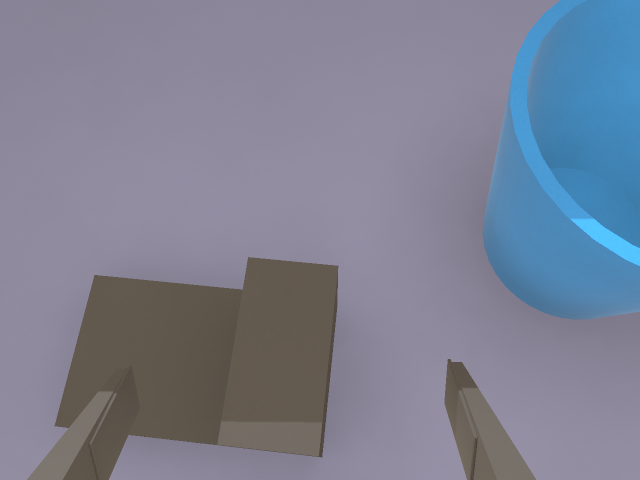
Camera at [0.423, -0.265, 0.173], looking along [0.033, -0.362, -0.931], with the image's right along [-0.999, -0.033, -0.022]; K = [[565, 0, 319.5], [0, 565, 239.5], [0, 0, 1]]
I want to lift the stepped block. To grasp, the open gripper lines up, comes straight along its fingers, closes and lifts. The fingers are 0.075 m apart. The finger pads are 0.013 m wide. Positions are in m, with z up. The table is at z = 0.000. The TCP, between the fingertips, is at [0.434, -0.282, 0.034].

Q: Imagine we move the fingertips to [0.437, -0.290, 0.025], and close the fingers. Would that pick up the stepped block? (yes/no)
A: yes
